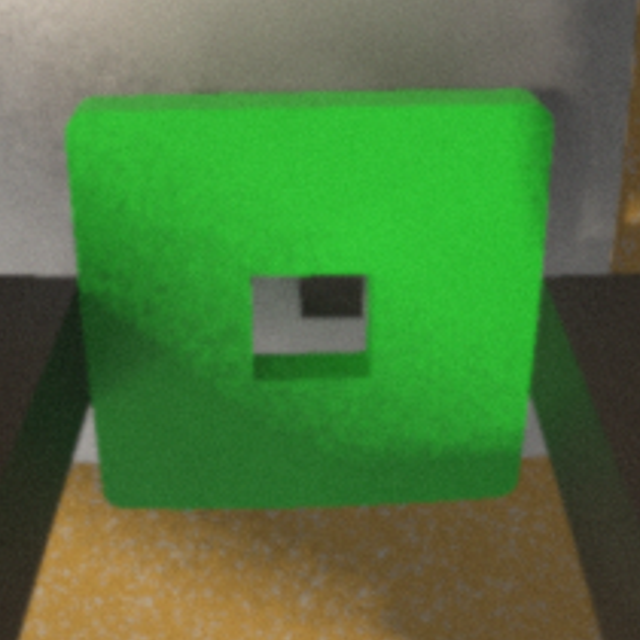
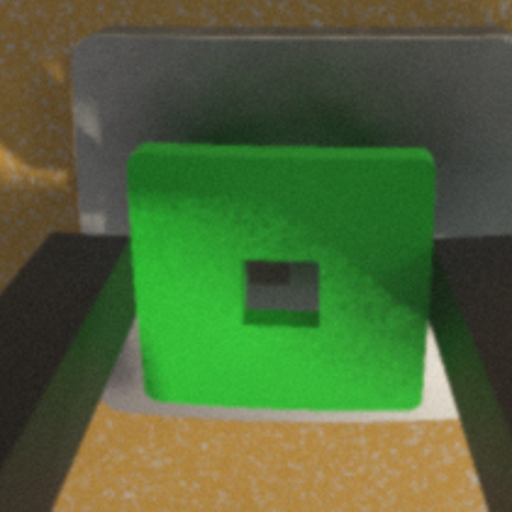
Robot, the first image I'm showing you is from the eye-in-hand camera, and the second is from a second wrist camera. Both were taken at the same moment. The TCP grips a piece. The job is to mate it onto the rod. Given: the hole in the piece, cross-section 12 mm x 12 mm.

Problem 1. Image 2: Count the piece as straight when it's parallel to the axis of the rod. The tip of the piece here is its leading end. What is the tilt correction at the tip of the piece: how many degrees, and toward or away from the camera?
2° away from the camera

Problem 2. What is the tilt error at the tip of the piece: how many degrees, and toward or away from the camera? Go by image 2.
2° toward the camera

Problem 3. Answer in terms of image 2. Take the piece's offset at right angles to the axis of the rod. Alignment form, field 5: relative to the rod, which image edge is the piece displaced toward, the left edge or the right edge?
Right edge

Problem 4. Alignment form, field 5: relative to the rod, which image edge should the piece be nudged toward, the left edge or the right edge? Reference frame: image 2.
Left edge
